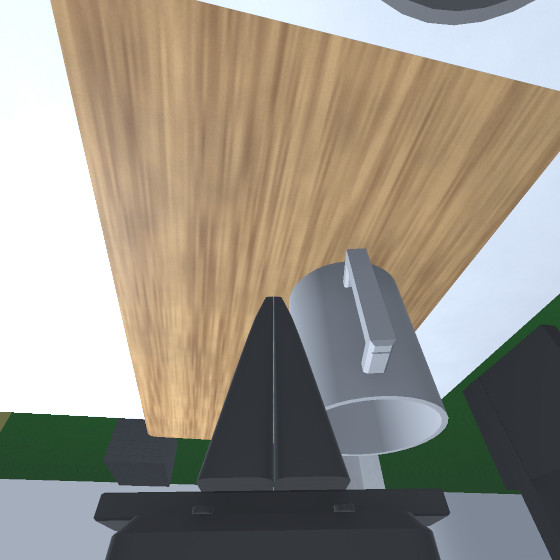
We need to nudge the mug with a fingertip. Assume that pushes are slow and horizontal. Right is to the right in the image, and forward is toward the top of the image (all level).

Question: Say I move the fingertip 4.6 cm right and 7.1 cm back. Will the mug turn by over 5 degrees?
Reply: No.

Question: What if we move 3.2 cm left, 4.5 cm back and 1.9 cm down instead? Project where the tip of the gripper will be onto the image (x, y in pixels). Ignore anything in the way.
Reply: (220, 330)

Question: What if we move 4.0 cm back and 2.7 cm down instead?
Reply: (274, 312)

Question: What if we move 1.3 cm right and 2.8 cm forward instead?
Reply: (307, 252)

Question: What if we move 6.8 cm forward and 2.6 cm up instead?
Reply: (269, 192)

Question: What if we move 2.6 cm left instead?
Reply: (214, 302)

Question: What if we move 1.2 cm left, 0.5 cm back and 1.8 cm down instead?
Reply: (248, 282)

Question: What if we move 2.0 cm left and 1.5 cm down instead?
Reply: (232, 278)

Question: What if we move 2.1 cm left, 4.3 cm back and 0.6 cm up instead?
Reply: (233, 365)
